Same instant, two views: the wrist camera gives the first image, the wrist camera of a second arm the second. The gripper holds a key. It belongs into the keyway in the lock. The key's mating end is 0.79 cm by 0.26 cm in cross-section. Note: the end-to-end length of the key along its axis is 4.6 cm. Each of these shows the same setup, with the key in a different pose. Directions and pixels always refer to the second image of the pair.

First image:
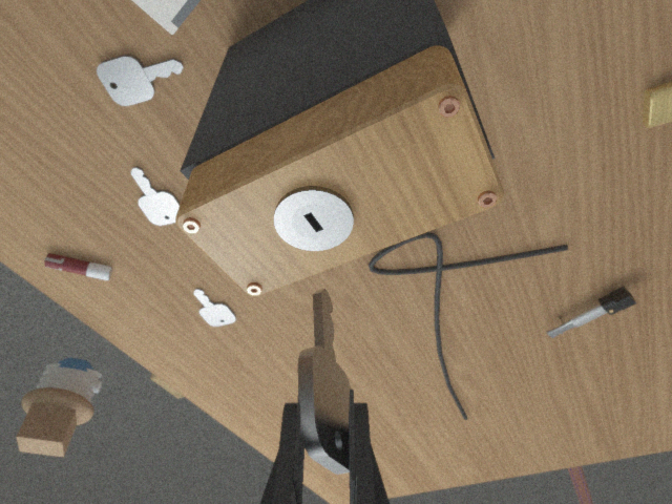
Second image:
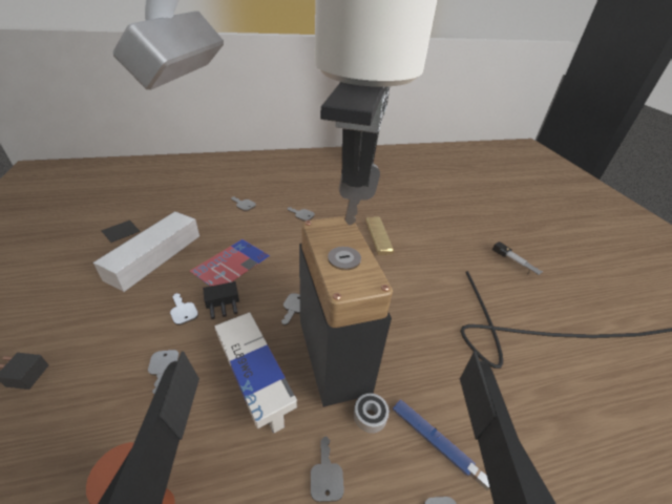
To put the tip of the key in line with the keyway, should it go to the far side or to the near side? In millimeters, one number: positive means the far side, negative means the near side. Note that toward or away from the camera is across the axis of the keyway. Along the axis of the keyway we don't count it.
-3

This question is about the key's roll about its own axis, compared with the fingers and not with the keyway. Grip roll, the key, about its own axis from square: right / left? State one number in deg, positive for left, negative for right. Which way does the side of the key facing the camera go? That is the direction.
-23

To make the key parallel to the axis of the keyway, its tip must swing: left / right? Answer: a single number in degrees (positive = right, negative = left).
6
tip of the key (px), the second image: (349, 223)
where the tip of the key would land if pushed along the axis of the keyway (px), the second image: (346, 254)
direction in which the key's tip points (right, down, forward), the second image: [-0.17, 0.78, 0.60]

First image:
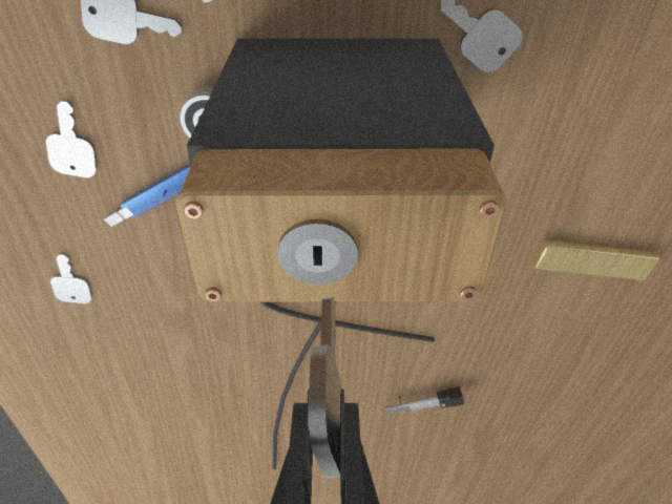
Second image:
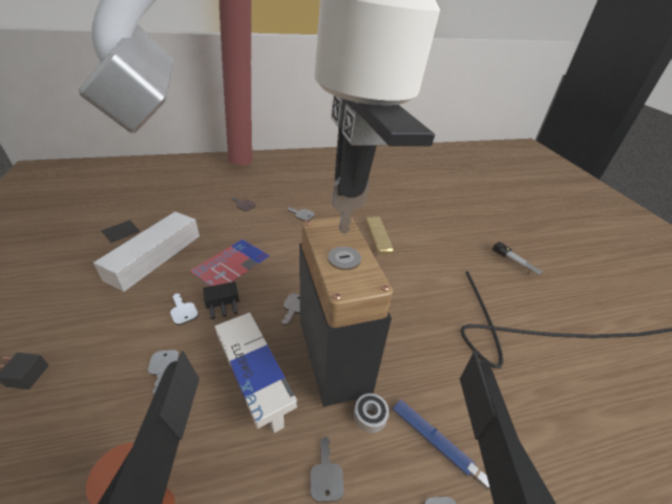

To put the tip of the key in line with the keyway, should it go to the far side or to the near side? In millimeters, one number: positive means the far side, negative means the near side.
-3

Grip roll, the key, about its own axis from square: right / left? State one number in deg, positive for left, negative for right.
-10

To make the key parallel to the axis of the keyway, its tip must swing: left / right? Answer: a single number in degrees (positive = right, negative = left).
4
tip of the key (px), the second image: (343, 233)
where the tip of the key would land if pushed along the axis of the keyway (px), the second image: (342, 253)
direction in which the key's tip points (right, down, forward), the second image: [-0.12, 0.77, 0.63]

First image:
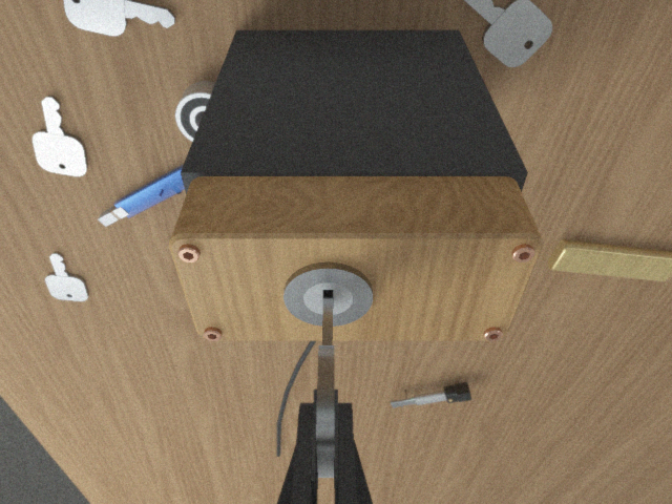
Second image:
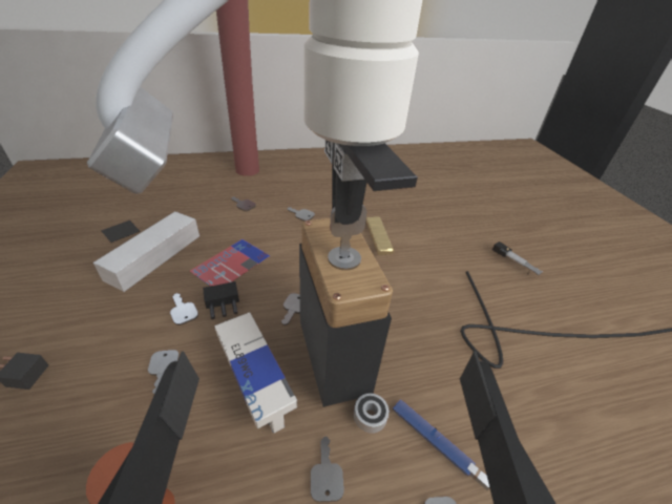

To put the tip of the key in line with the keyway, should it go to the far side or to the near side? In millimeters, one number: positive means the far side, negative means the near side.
0

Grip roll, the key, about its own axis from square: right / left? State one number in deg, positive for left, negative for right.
0

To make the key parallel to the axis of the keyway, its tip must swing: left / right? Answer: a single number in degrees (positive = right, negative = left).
0
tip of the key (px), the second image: (344, 256)
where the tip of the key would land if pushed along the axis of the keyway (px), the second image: (344, 256)
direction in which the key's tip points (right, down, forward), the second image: [-0.06, 0.77, 0.64]

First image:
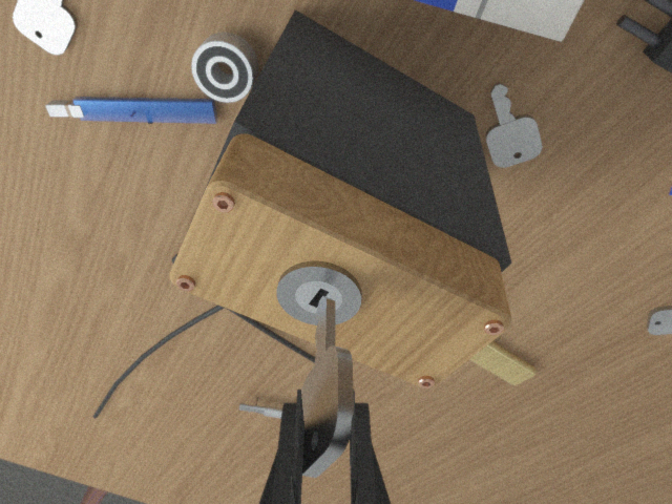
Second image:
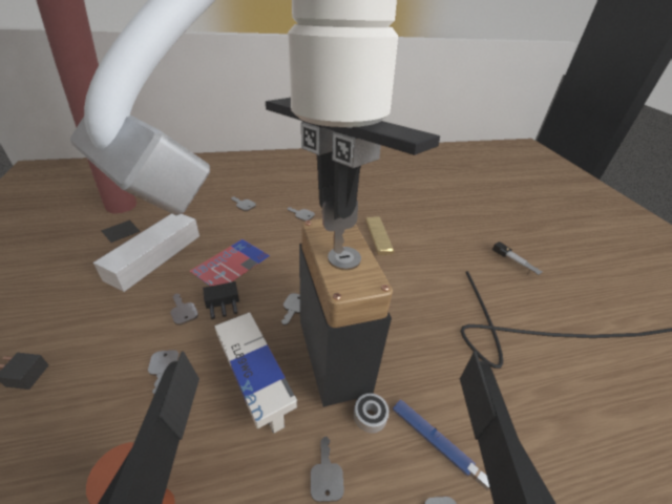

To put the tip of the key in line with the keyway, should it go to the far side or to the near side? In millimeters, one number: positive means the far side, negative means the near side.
1

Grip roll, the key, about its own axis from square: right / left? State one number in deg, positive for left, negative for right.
24

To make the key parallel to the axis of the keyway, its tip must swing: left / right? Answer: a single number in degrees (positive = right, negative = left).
-2
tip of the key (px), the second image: (338, 253)
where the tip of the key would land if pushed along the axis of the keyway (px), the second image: (338, 257)
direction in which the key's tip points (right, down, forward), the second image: [-0.03, 0.83, 0.56]

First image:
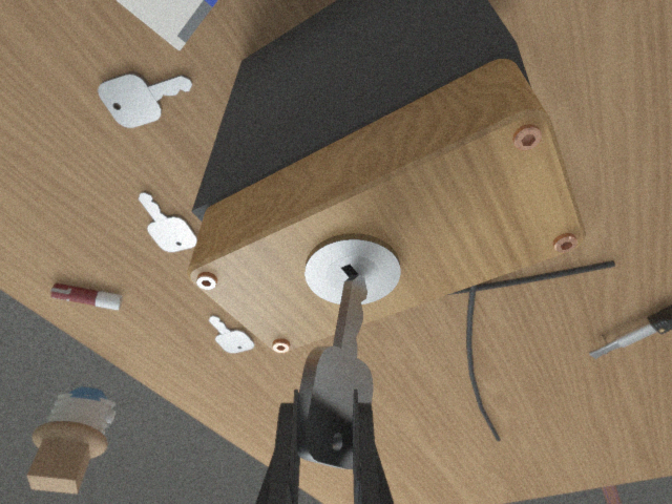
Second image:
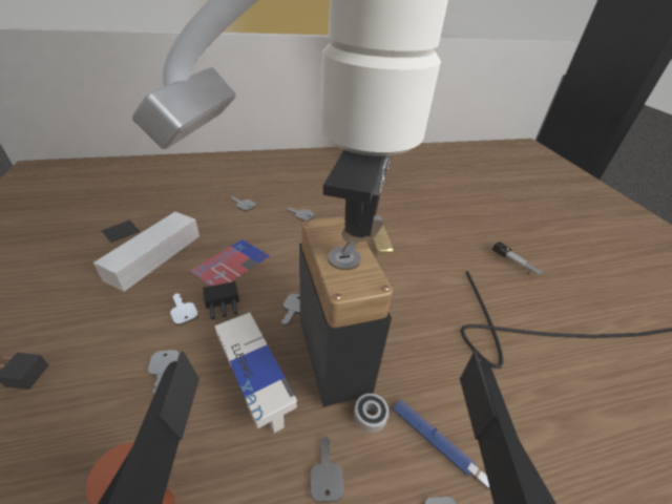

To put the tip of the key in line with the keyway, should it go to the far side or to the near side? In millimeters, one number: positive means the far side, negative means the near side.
-1

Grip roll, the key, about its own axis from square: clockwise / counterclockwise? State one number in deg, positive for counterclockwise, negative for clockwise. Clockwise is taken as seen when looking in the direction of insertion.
33

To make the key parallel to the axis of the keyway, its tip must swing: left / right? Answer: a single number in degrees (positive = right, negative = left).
18
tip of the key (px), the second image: (345, 254)
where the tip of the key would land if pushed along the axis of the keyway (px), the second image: (344, 255)
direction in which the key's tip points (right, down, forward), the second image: [-0.33, 0.54, 0.77]
